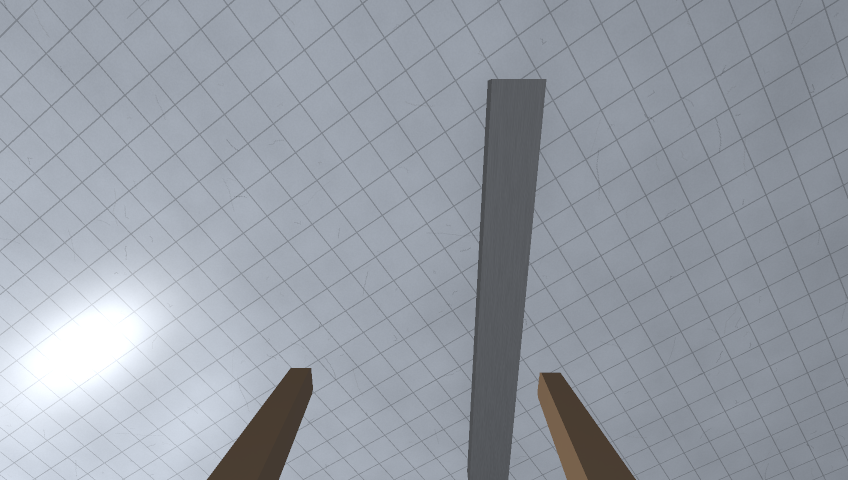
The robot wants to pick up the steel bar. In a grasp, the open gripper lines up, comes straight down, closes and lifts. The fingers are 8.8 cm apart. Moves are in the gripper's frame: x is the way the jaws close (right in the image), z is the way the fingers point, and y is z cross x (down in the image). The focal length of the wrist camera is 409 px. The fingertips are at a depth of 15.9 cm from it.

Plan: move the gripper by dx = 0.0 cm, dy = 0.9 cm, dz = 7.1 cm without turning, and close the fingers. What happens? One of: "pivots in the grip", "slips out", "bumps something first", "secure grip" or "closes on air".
bumps something first
